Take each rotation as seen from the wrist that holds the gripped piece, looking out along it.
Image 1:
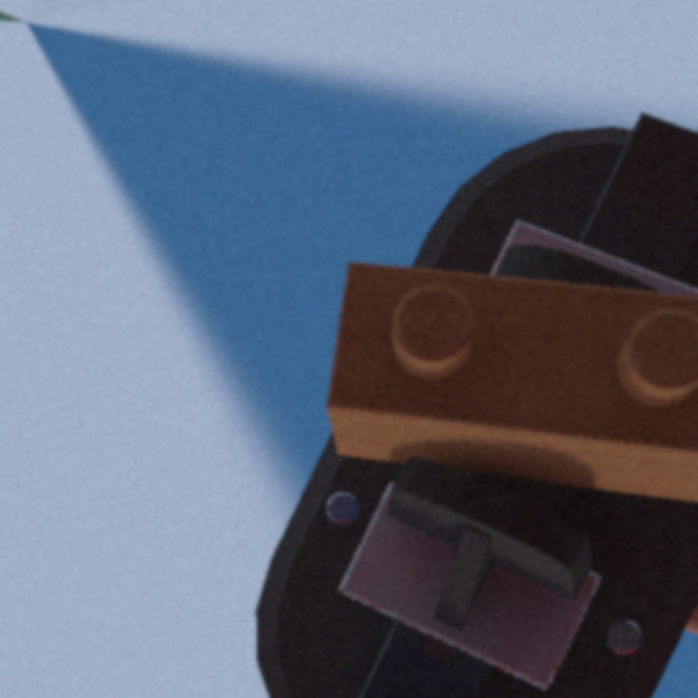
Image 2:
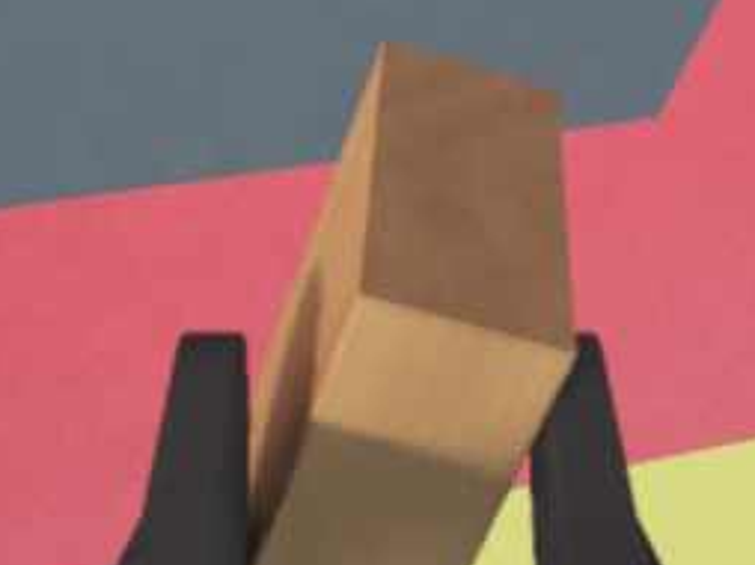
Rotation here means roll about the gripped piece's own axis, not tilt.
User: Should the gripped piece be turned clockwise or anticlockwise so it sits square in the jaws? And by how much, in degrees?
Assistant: 17° anticlockwise

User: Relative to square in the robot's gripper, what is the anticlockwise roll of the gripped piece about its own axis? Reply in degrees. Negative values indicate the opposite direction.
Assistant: -17
